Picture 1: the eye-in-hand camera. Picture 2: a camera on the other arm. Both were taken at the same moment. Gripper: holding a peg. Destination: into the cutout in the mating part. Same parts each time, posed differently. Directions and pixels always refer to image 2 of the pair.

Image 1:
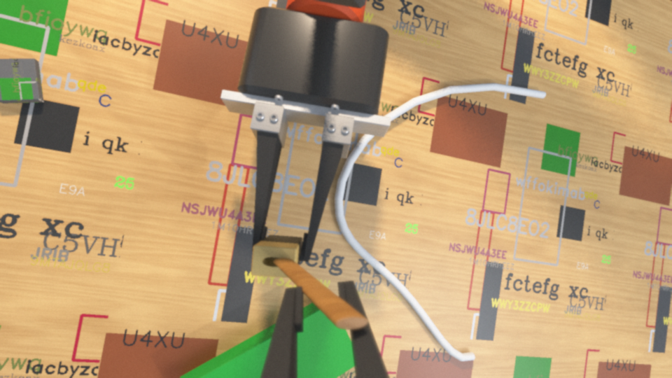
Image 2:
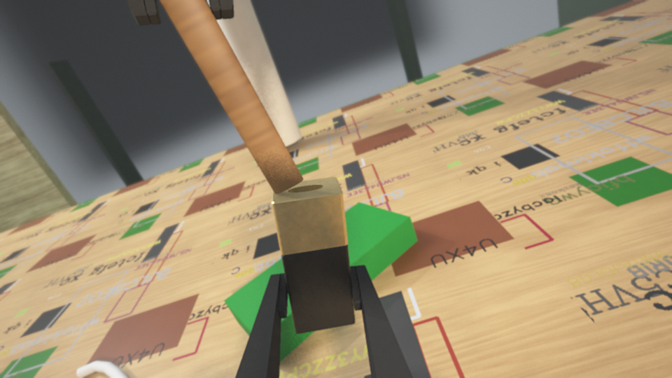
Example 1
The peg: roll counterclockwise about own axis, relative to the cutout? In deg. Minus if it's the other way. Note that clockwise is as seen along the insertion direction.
1
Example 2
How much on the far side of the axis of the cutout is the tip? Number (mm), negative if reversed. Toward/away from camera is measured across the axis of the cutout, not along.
-0.9
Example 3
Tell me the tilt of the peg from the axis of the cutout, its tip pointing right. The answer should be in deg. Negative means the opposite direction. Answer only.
20
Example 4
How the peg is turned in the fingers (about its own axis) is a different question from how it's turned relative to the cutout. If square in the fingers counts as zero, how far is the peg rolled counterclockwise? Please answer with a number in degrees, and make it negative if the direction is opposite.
-10
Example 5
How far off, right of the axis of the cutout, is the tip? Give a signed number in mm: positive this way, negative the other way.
-5.0
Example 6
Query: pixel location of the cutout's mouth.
[306, 188]
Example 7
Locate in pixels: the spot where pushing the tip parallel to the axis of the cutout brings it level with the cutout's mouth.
[290, 191]
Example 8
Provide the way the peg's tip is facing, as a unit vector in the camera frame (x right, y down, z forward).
[0.42, 0.82, 0.39]

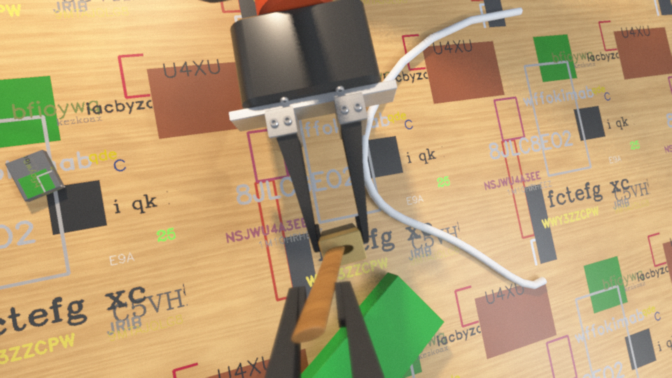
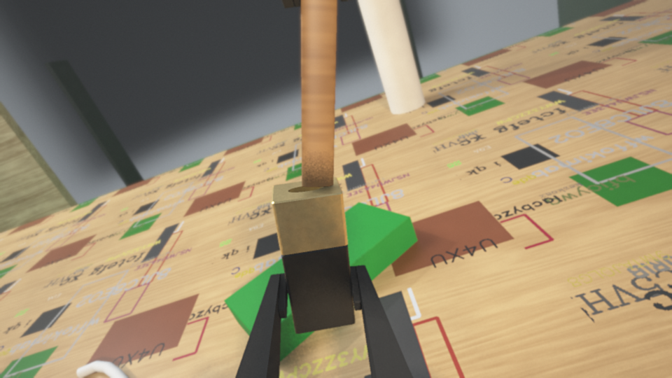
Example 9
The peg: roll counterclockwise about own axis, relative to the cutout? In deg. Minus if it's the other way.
5
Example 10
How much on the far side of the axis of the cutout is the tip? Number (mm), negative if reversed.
-1.0
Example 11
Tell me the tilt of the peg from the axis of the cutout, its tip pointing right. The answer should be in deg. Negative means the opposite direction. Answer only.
-7
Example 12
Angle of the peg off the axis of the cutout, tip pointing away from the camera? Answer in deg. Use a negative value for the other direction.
-6
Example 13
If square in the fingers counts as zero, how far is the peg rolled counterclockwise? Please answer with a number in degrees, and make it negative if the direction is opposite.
15
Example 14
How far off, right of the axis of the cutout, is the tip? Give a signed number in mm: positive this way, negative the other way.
3.7
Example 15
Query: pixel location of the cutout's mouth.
[306, 188]
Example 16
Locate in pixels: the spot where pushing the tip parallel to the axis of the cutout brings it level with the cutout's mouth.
[318, 188]
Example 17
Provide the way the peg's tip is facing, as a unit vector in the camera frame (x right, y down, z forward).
[-0.02, 0.96, 0.29]

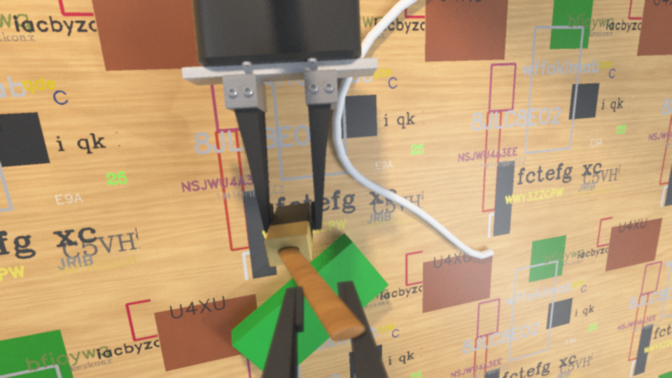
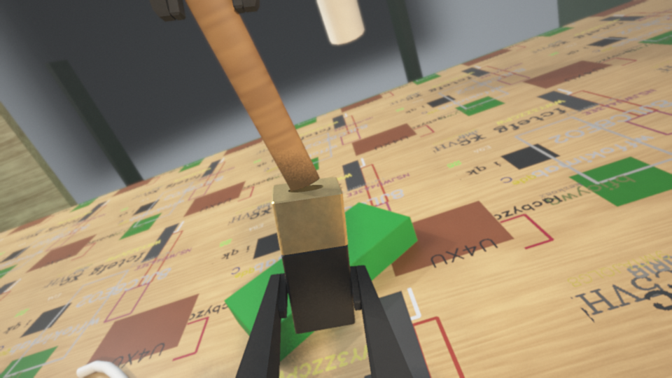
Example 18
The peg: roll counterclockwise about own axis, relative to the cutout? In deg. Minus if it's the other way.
-2
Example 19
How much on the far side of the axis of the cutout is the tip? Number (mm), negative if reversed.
-0.4
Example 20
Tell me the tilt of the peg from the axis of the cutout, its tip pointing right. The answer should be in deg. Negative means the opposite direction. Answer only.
17
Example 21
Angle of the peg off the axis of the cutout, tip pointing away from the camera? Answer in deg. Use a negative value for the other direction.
7
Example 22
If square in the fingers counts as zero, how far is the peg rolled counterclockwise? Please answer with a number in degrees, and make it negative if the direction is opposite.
1
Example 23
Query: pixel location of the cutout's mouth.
[306, 188]
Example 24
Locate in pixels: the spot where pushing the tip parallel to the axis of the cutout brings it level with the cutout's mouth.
[306, 189]
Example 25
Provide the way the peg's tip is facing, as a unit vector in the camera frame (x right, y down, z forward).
[0.37, 0.78, 0.50]

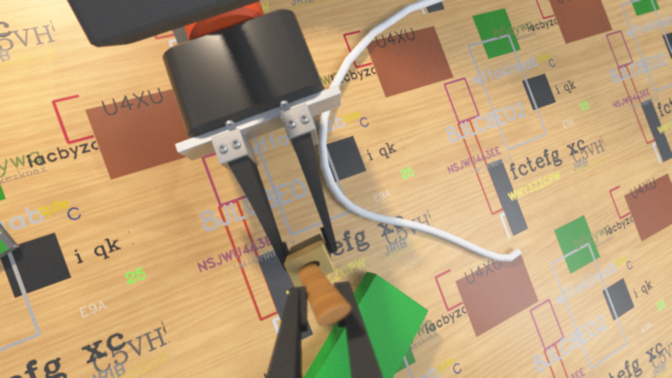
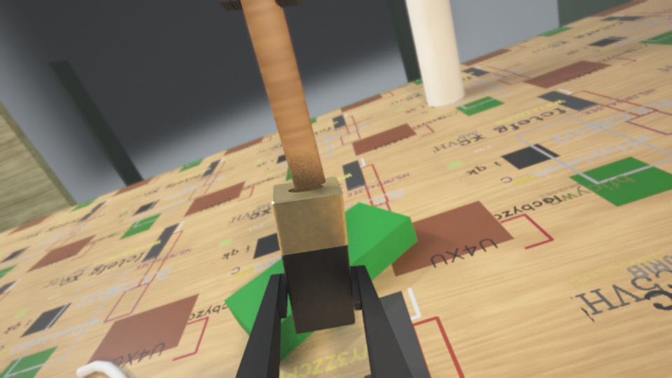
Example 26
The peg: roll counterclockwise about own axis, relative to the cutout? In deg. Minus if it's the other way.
-1
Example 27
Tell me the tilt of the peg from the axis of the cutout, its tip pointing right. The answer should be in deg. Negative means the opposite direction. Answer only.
7
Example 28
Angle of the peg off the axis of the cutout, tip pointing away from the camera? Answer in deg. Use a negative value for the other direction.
1
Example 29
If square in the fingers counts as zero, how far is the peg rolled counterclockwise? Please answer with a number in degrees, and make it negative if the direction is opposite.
18
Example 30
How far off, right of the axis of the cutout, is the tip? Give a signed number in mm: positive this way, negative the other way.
1.5
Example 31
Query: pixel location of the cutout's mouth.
[306, 188]
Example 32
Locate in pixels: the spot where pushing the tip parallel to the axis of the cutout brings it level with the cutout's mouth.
[310, 187]
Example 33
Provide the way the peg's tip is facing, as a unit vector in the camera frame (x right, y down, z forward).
[0.21, 0.89, 0.41]

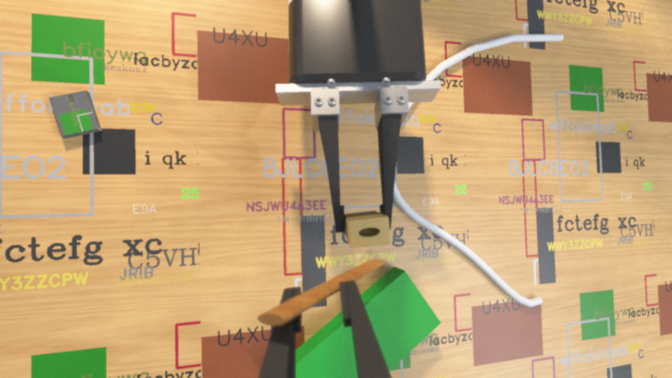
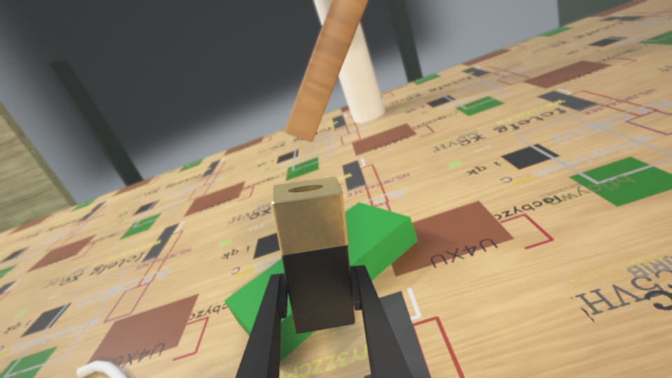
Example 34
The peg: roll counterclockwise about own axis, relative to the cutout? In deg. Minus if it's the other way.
0
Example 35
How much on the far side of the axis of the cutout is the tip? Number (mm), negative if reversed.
13.2
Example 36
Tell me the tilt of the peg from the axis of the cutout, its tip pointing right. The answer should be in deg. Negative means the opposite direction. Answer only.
-28
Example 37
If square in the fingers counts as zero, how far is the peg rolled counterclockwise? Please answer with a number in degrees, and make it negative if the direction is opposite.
-1
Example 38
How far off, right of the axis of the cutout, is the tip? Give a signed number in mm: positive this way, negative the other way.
-0.1
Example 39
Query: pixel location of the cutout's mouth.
[306, 188]
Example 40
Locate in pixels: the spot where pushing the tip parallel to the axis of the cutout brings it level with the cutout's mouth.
[303, 174]
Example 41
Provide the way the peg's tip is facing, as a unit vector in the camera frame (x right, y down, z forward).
[-0.38, 0.86, 0.34]

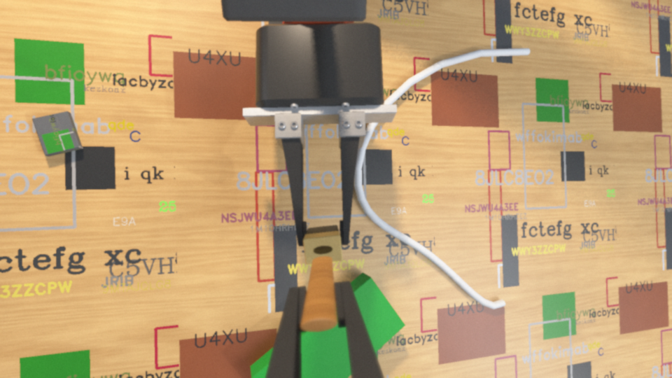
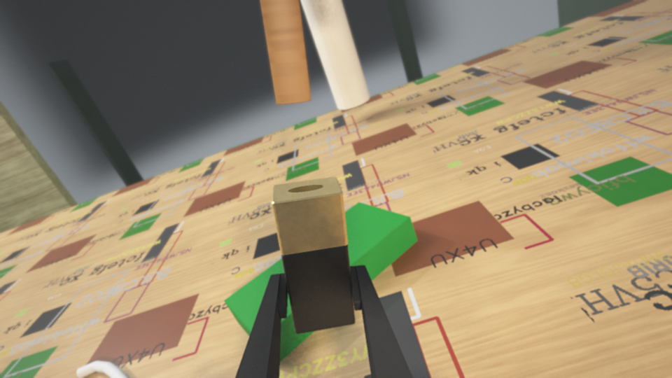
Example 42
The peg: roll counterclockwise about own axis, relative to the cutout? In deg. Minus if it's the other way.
0
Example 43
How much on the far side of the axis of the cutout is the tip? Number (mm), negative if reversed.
0.0
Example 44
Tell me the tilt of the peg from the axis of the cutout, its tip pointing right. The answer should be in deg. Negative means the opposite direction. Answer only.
0
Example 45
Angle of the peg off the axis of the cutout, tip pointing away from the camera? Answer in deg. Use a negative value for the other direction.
0
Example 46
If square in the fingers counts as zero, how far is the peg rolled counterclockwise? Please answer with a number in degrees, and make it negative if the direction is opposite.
0
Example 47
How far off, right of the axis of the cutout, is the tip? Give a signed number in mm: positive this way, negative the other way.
0.0
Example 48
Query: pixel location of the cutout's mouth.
[306, 188]
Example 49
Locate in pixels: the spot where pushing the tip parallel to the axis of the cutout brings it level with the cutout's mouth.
[306, 188]
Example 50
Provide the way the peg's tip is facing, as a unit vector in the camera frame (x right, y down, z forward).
[0.10, 0.92, 0.39]
